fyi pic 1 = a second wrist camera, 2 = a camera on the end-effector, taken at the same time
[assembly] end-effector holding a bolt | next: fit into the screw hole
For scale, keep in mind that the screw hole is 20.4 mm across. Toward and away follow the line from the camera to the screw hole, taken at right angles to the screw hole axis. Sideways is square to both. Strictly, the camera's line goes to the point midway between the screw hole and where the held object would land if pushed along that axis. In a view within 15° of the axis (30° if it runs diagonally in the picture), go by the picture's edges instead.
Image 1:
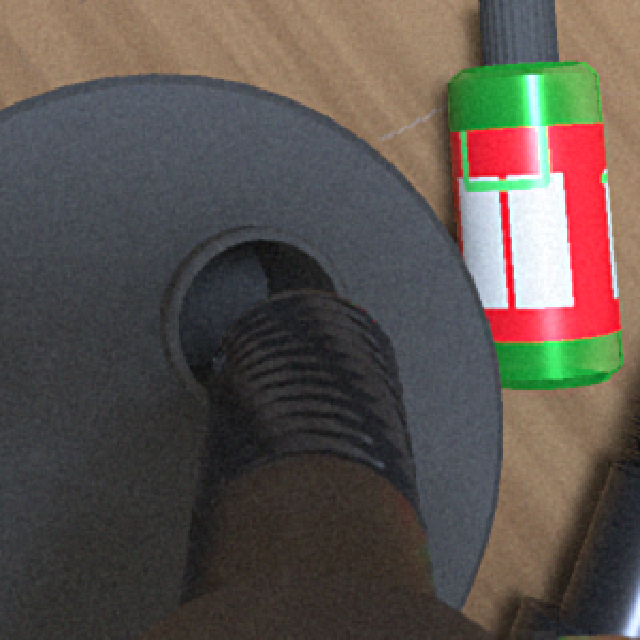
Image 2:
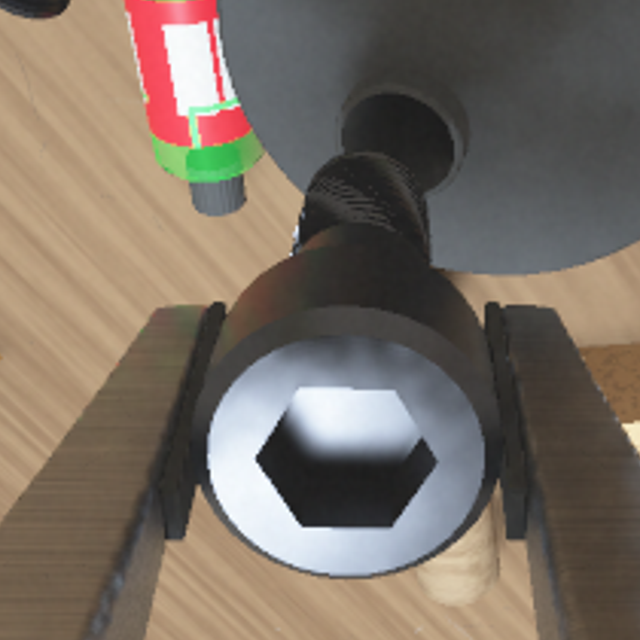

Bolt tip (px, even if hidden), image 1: x=304, y=374
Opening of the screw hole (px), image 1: x=261, y=323
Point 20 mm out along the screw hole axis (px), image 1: x=302, y=342
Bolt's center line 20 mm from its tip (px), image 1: x=306, y=471
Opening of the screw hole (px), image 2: x=397, y=145
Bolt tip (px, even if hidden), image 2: x=365, y=209
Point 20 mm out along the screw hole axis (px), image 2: x=367, y=209
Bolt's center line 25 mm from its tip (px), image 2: x=361, y=265
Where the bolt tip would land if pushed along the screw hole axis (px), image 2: x=401, y=132
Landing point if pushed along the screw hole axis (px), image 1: x=255, y=347

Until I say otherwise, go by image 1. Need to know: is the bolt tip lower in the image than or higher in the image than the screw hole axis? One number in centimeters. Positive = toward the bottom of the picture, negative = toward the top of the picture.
0.28

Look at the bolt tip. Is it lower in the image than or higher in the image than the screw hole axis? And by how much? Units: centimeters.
Lower, 0.28 cm

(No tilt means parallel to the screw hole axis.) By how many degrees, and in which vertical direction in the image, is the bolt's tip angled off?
17° up

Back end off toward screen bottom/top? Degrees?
Toward screen bottom, 17°

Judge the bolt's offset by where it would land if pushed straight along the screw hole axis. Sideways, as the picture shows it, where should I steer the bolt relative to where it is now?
Further right

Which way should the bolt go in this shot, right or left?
It should go right.

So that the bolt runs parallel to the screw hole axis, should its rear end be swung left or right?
Right

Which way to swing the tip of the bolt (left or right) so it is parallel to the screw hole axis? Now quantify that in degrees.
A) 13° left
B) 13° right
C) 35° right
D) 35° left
A
